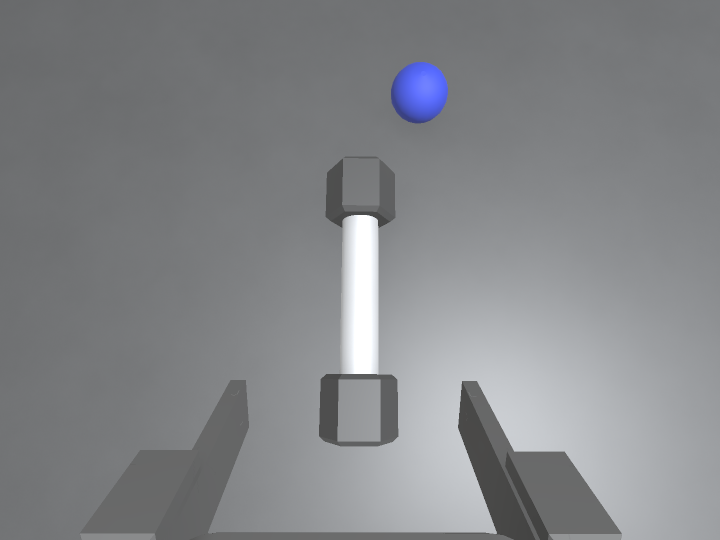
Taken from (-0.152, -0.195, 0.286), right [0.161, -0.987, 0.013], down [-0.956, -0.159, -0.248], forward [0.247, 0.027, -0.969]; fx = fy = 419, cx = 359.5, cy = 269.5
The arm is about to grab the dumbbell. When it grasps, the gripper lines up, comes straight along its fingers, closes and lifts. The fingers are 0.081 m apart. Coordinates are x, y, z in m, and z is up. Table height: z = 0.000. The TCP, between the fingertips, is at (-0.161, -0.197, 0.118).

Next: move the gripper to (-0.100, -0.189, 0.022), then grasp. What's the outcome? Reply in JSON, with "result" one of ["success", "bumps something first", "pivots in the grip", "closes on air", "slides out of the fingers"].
{"result": "success"}

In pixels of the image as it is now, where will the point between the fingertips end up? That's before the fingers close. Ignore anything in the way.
(358, 294)

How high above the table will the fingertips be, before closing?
0.022 m

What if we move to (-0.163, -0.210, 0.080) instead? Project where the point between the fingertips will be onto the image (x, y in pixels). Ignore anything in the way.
(381, 406)

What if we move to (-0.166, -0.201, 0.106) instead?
(362, 416)

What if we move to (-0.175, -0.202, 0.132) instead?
(362, 450)

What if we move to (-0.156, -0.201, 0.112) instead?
(365, 391)

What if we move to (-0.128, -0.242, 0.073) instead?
(452, 345)

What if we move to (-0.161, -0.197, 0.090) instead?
(354, 399)

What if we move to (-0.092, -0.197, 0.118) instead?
(380, 234)

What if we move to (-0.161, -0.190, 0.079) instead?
(339, 395)
